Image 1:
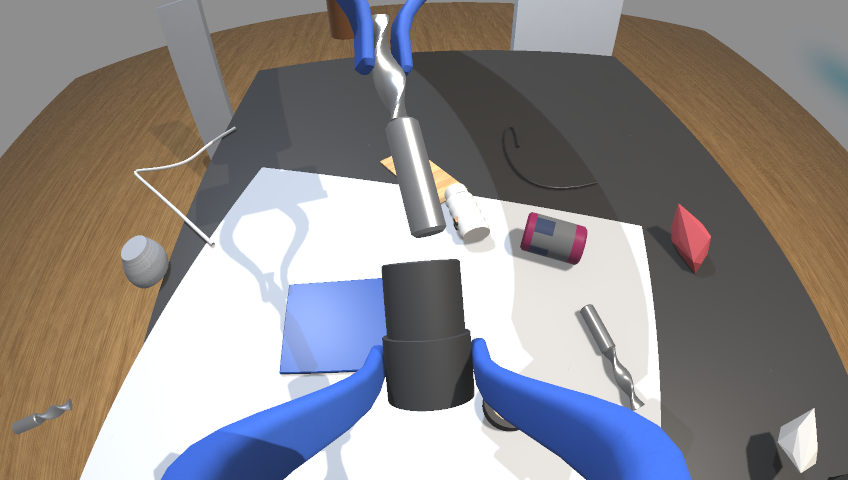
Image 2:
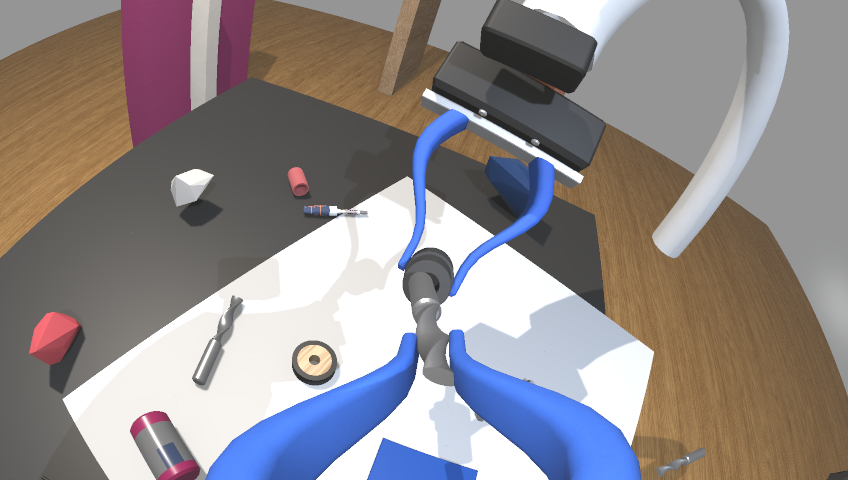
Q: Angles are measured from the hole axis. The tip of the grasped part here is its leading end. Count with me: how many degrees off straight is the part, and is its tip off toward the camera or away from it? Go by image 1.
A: 2 degrees, toward the camera.

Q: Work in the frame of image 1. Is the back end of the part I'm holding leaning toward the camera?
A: No.

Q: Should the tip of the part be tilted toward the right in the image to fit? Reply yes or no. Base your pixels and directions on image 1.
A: no

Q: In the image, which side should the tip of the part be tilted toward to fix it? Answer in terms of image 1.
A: Left

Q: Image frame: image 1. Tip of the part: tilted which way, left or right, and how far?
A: 9° to the right

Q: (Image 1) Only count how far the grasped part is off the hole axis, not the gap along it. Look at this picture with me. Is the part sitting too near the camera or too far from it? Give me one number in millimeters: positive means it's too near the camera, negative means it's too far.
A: +1 mm

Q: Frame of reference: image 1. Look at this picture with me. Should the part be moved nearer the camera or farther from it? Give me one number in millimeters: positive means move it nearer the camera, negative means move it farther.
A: -1 mm

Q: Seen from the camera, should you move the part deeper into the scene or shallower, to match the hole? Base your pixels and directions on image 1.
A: Deeper

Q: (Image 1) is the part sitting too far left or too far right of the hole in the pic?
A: too far right

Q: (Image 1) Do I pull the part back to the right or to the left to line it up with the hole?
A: left
